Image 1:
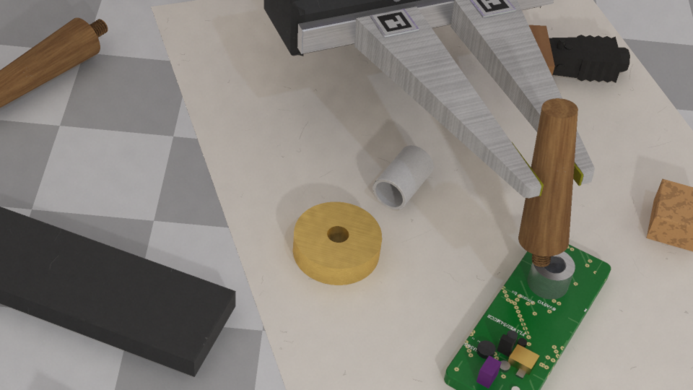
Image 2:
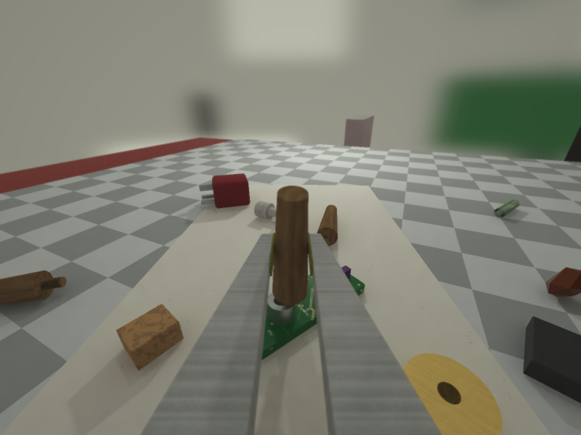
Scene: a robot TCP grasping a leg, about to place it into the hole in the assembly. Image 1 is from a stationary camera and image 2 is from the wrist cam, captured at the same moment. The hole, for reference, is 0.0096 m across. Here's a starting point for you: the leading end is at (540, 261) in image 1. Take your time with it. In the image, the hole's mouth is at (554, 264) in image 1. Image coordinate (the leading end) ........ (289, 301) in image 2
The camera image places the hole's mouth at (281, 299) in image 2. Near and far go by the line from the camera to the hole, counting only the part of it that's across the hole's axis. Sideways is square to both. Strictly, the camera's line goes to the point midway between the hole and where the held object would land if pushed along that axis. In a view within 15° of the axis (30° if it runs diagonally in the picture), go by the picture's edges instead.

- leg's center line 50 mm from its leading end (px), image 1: (552, 166)
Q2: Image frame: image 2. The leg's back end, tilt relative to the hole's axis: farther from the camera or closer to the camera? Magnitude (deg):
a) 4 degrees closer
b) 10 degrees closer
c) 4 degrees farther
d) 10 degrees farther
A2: b
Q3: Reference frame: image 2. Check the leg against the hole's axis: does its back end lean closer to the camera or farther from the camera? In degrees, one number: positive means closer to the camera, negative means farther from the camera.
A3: 10
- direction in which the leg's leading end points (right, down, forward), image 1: [0.01, 0.78, 0.62]
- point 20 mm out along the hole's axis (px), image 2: (280, 274)
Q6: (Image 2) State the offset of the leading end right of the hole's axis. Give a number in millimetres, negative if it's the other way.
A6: 5.0
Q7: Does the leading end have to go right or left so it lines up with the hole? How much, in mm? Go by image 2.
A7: left, 5.0 mm
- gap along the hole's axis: 0.7 mm
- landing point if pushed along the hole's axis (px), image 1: (540, 262)
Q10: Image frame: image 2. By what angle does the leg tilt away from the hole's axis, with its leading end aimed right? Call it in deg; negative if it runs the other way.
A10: -1
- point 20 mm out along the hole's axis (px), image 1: (564, 232)
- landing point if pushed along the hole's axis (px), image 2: (289, 302)
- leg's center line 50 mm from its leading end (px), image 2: (291, 240)
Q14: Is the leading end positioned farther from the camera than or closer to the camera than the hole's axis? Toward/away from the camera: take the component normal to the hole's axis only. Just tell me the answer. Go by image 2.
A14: closer
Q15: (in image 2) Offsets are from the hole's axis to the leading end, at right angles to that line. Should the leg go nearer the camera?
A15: No
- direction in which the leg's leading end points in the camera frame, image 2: [-0.02, 0.82, 0.58]
